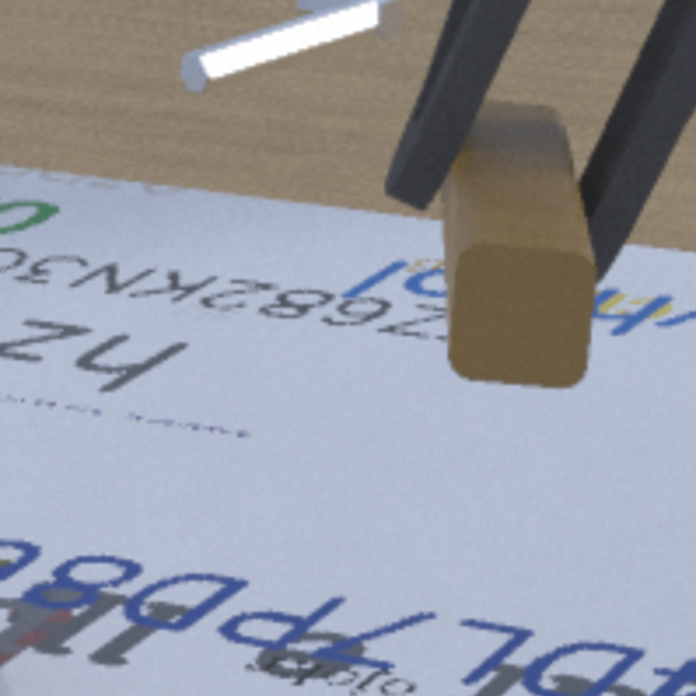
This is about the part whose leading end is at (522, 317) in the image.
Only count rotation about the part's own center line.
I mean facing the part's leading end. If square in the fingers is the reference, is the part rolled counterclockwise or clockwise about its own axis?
counterclockwise

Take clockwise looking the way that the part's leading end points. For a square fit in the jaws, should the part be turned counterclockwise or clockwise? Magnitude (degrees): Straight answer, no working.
19.8° counterclockwise

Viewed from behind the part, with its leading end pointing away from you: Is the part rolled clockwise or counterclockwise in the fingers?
clockwise

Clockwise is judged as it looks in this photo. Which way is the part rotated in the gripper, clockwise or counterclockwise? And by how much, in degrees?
19.8° counterclockwise
